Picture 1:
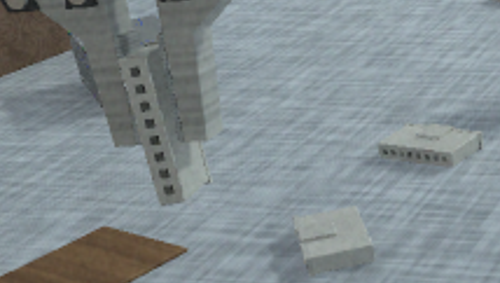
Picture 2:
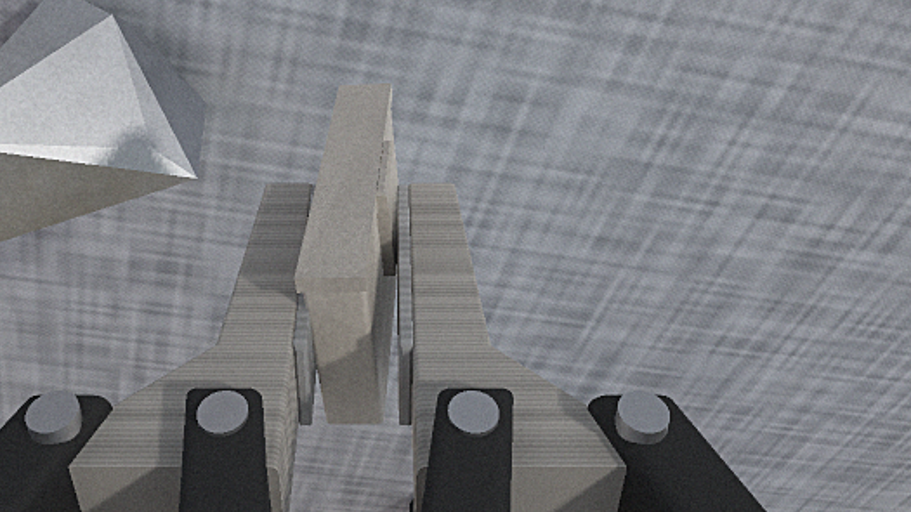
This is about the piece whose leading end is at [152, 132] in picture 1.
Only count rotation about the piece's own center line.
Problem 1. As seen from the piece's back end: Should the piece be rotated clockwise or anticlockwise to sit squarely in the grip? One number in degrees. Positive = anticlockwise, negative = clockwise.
4
